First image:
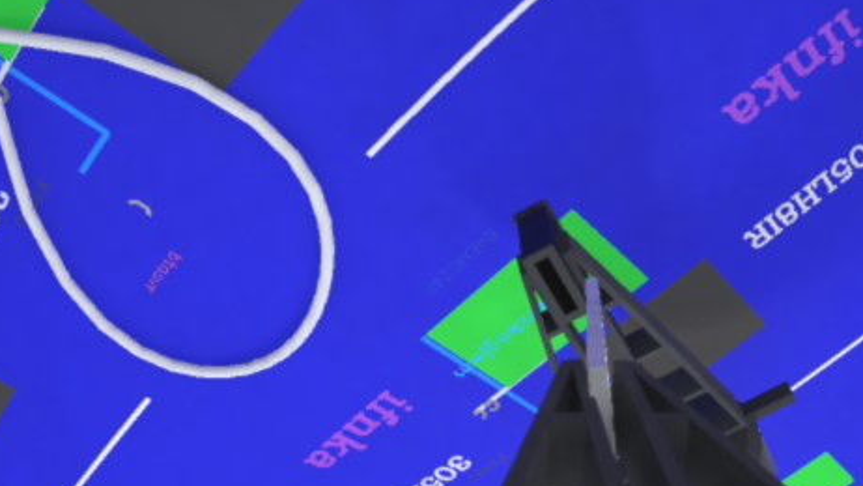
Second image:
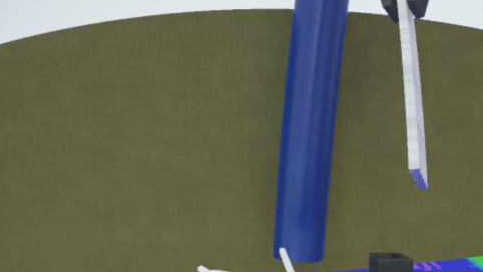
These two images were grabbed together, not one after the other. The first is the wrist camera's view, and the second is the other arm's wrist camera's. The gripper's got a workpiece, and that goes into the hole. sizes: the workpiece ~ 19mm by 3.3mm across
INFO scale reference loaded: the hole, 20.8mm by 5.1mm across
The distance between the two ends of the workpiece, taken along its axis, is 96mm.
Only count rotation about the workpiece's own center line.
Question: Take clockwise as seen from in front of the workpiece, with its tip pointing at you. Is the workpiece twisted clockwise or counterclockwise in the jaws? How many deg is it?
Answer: 9.3° clockwise
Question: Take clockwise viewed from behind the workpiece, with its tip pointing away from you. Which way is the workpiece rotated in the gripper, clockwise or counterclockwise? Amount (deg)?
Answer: 9.3° counterclockwise
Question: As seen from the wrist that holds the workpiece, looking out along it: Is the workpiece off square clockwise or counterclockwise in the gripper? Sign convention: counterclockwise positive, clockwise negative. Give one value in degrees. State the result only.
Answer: +9.3
